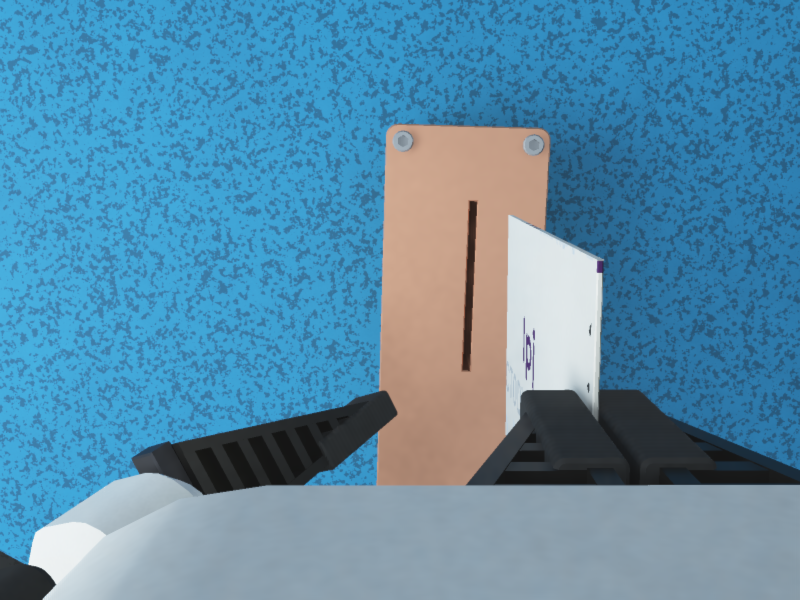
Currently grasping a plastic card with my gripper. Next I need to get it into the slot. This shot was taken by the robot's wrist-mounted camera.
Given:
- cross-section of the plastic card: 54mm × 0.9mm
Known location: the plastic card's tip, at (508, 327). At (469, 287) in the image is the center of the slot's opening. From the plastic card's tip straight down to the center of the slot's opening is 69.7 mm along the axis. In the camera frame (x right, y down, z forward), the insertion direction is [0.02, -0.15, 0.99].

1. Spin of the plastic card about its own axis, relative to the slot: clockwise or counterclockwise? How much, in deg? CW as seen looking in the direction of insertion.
2.2 degrees counterclockwise

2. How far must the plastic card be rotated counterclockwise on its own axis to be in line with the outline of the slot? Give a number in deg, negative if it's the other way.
-2.2

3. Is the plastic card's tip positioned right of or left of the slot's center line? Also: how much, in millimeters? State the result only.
5 mm right

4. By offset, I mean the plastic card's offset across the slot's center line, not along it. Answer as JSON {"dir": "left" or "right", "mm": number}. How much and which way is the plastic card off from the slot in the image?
{"dir": "right", "mm": 5}

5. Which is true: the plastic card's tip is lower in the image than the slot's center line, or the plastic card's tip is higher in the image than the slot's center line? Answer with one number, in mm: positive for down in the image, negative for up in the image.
0

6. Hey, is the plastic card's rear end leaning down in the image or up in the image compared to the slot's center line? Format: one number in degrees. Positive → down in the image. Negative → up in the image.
1.5
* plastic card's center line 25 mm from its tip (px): (525, 351)
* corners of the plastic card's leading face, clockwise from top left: (508, 220), (512, 220), (509, 428), (505, 428)
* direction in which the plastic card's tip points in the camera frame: [-0.01, -0.17, 0.99]
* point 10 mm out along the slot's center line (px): (471, 291)
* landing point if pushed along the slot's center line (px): (485, 288)
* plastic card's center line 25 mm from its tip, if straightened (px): (521, 348)
